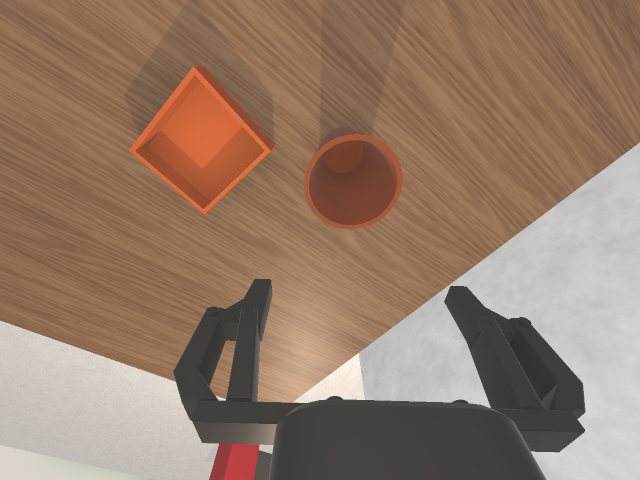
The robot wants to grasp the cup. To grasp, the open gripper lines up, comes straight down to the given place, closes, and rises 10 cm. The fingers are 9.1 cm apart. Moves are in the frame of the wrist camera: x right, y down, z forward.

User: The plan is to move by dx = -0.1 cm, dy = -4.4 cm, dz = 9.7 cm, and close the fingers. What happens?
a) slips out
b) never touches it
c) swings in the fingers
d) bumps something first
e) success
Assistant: b
